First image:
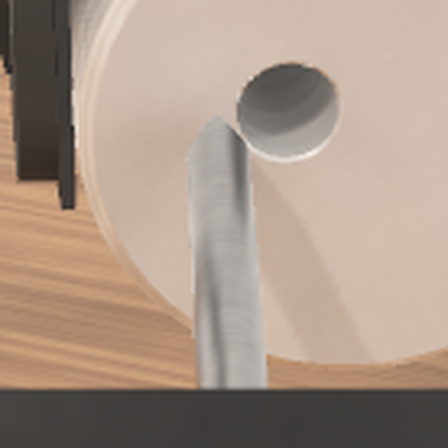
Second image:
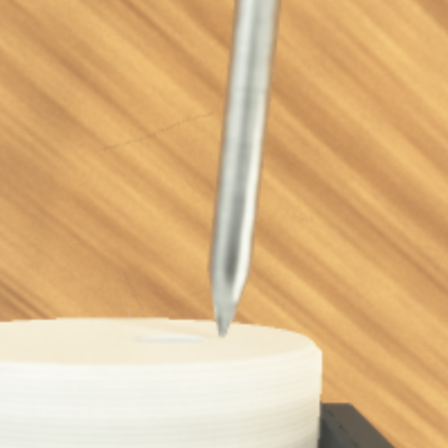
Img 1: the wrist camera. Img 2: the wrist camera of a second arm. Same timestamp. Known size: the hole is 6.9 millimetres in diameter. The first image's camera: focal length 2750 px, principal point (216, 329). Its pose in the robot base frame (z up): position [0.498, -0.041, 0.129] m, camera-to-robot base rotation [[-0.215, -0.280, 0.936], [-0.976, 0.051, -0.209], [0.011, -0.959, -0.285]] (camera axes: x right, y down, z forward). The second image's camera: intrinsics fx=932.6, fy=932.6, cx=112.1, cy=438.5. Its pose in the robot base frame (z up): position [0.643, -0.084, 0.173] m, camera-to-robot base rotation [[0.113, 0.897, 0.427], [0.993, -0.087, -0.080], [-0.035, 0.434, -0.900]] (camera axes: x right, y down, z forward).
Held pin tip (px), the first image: (216, 118)
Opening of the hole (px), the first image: (288, 112)
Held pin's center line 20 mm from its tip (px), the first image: (224, 258)
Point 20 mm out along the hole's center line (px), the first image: (331, 251)
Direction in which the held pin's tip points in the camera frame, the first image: [-0.02, -0.49, 0.87]
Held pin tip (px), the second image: (221, 336)
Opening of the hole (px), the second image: (169, 338)
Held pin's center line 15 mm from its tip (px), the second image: (240, 168)
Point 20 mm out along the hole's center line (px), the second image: (172, 111)
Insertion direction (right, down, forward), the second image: [0.00, 0.97, 0.22]
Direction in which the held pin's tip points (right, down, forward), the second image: [-0.08, 0.97, 0.22]
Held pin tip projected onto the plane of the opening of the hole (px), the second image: (221, 338)
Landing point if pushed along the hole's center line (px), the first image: (216, 117)

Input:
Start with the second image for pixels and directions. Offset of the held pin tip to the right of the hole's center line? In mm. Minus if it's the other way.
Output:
5

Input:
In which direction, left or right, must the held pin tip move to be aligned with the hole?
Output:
Left

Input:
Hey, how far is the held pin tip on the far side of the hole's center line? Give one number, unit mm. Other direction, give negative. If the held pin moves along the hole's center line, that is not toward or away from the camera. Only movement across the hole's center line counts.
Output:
1

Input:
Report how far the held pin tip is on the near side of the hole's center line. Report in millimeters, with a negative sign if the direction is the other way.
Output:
-1

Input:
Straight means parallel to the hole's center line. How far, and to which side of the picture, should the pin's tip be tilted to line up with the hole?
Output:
5° to the right

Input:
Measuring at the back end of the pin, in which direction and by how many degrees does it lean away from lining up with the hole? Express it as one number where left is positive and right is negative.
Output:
-5°
